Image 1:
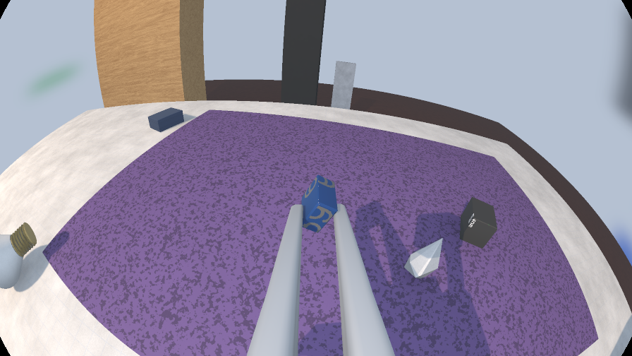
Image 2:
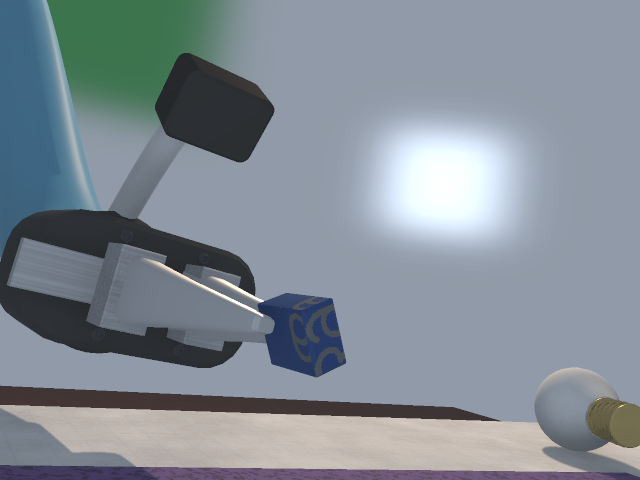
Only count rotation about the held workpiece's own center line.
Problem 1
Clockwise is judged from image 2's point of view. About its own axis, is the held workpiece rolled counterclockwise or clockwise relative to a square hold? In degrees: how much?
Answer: 30.9° counterclockwise
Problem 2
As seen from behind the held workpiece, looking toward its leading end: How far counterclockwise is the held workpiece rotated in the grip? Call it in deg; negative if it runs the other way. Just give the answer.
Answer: -30.9
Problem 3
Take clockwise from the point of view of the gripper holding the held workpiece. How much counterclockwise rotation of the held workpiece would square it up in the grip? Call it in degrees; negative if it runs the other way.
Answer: 30.9
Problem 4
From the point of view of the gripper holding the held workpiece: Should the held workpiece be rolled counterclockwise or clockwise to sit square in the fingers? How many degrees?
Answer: 30.9° counterclockwise
